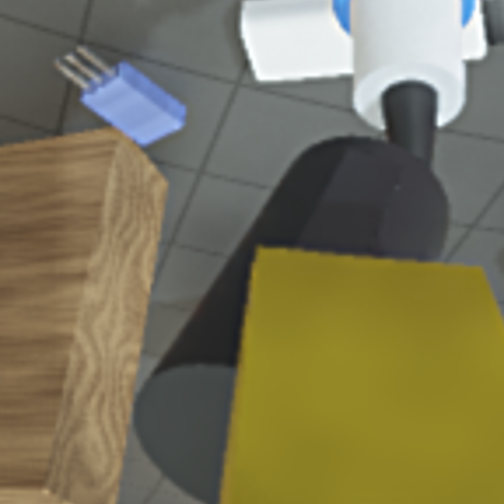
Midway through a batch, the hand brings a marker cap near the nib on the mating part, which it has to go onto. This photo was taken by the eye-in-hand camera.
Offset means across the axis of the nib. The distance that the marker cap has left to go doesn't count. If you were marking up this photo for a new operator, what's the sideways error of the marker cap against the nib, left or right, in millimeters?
Left, 4.4 mm
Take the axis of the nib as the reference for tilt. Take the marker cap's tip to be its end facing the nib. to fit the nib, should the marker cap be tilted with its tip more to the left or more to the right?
left
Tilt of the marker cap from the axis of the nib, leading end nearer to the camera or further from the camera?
further
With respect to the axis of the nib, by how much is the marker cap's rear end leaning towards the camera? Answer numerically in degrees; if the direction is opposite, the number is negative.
22.0
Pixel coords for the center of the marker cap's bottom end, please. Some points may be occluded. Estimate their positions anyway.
(365, 207)
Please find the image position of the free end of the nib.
(412, 168)
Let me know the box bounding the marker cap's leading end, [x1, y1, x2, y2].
[282, 134, 450, 274]
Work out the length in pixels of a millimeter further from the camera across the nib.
6.4
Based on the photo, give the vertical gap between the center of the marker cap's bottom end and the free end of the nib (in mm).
4.2 mm
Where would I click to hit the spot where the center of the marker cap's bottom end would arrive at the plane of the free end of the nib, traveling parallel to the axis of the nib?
(364, 171)
